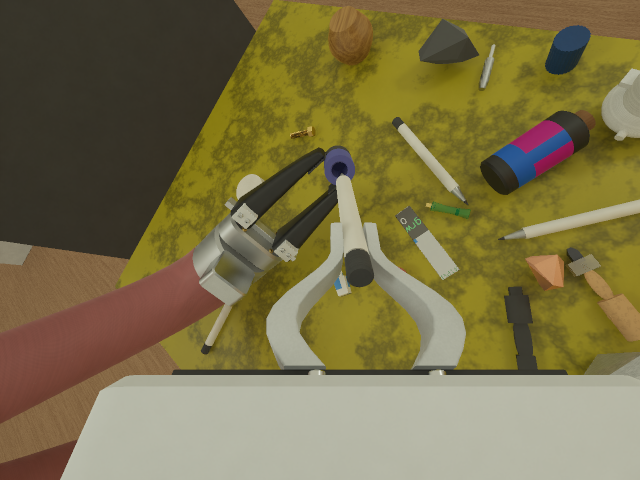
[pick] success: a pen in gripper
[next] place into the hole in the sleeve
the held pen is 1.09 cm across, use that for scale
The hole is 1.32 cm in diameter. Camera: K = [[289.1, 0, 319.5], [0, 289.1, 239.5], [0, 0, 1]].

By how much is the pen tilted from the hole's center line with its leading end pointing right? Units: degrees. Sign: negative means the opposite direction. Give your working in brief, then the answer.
Leading end at [341, 173]
50 mm back along its center line: [345, 196]
If it were straight, that would be at [346, 196]
The difference has a component of 1.0 px left
At about 1.55 px/mm, that's 1.0 / 1.55 = 0.6 mm
Its back end leans asin(0.6 / 50) = 1° that way, so its leading end points right
=> 1

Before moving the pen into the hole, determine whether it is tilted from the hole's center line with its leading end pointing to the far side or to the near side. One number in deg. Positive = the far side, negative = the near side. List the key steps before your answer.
Leading end at [341, 173]
50 mm back along its center line: [345, 196]
If it were straight, that would be at [346, 196]
The difference has a component of 0.2 px to the far side
At about 1.45 px/mm, that's 0.2 / 1.45 = 0.1 mm
Its back end leans asin(0.1 / 50) = 0° that way
=> 0
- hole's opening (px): [339, 170]
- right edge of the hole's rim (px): [347, 168]
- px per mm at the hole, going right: 1.2
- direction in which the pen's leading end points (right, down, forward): [0.01, -0.50, 0.87]

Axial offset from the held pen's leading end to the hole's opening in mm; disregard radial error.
Hard to tell at this size: about 0 to 25 mm. A closer look would settle it.
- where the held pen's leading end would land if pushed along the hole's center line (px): [341, 172]
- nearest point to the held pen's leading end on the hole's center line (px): [340, 172]
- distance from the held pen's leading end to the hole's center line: 1.8 mm
